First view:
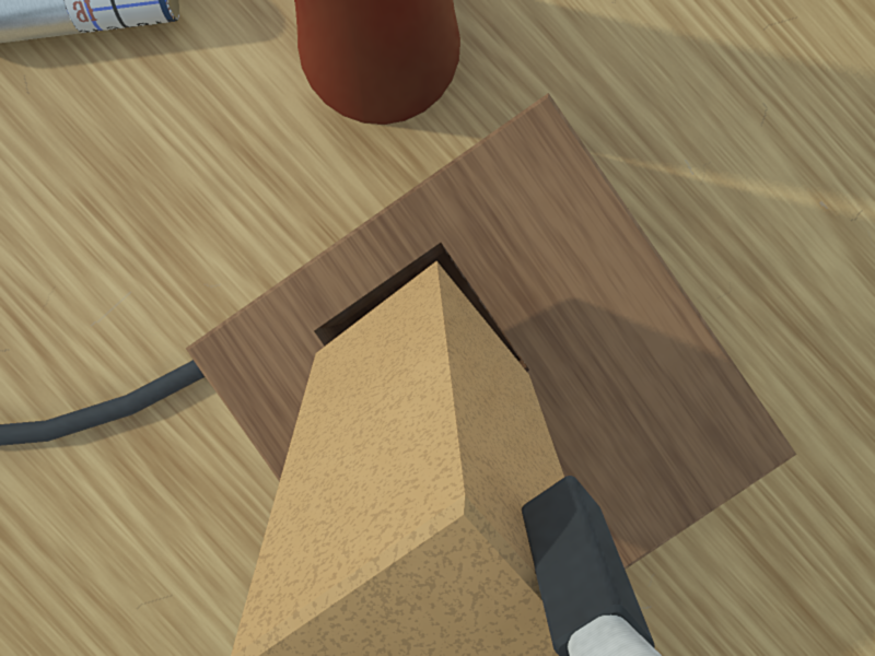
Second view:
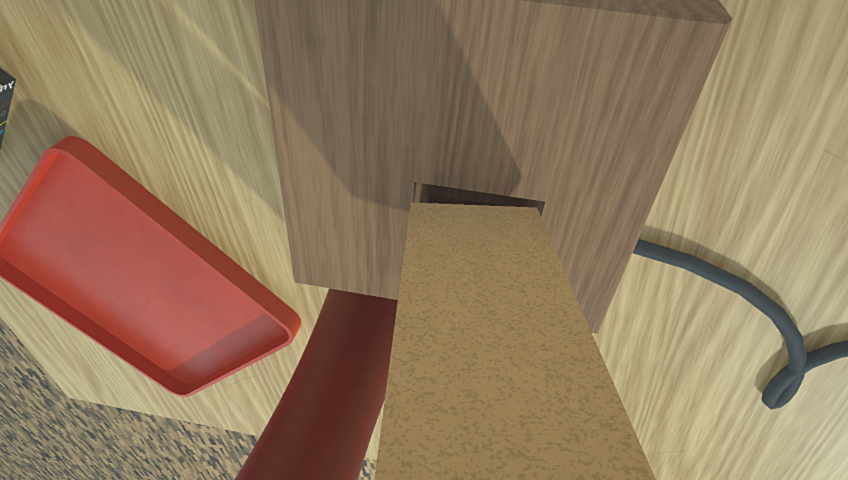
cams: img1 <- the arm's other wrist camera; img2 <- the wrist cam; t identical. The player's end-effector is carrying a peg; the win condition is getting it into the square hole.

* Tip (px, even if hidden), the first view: (423, 362)
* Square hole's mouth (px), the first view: (421, 350)
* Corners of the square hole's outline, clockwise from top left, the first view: (313, 330), (440, 241), (529, 370), (402, 457)
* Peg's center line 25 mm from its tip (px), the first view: (425, 409)
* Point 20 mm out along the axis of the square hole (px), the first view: (416, 357)
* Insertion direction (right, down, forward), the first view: [0.02, -0.04, 1.00]
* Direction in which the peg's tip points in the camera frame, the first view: [-0.04, -0.34, 0.94]
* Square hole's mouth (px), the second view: (471, 241)
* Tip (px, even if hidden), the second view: (469, 259)
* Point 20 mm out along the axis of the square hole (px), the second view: (463, 287)
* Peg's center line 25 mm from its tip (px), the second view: (474, 304)
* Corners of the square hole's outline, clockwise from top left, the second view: (414, 181), (545, 201), (521, 292), (408, 274)
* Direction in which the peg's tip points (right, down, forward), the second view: [0.03, -0.42, 0.91]
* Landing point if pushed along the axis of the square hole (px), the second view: (473, 235)
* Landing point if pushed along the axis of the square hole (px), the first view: (425, 358)
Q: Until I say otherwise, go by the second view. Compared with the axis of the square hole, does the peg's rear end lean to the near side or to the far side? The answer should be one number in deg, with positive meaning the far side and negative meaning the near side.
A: -16.7
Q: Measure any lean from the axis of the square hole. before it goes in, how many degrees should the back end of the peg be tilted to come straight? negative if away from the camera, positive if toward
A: -16.7°
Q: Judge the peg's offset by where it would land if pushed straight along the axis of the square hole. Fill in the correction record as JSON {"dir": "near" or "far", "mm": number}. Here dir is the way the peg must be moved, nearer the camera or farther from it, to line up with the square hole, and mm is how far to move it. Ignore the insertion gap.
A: {"dir": "far", "mm": 2}
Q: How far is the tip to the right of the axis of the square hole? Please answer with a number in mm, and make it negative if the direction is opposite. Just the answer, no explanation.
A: 0
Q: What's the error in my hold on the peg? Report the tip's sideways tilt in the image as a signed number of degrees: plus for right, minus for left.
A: -6.9°
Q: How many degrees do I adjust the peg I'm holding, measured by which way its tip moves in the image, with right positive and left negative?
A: 6.9°
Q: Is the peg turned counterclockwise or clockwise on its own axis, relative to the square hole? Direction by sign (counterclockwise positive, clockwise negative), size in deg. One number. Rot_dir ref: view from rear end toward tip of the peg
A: 3.2
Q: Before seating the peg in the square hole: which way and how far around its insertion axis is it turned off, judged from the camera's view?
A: counterclockwise 3.2°
